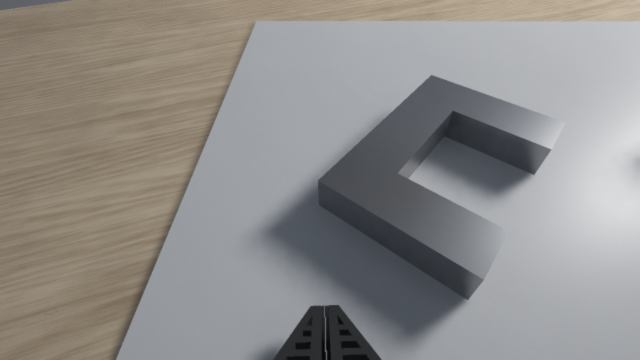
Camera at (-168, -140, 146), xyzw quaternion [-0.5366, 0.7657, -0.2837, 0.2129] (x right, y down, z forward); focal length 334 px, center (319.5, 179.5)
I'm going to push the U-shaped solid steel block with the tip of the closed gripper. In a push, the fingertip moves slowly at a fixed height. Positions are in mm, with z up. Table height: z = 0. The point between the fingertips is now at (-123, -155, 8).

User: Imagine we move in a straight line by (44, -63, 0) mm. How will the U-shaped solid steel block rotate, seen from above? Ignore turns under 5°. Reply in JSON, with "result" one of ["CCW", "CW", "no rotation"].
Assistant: {"result": "no rotation"}

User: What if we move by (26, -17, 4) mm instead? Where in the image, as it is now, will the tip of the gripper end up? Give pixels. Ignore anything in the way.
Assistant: (340, 247)

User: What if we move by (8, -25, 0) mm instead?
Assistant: (373, 281)

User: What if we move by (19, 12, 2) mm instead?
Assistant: (283, 283)

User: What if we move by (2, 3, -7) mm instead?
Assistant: (317, 321)
